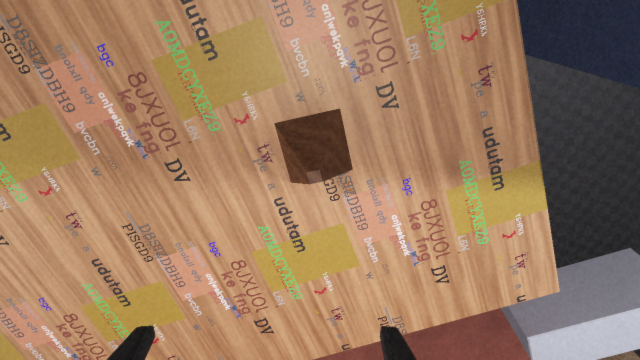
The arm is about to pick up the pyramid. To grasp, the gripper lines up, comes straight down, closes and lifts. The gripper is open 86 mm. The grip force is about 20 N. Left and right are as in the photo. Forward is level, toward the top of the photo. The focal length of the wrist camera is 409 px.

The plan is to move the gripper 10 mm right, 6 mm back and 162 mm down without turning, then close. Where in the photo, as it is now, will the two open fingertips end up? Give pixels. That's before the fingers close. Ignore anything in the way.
[246, 173] and [361, 174]

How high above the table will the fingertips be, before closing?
23 mm

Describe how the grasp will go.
It's held firmly, and lifts cleanly.

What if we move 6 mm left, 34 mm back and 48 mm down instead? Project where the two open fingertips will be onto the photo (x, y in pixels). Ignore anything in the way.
[186, 311] and [350, 311]

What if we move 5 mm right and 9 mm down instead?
[175, 313] and [388, 313]

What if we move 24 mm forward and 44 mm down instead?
[180, 217] and [369, 218]

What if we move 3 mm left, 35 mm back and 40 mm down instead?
[188, 323] and [358, 324]

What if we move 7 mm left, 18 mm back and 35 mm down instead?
[172, 304] and [352, 304]

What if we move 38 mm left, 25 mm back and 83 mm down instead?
[147, 256] and [293, 257]
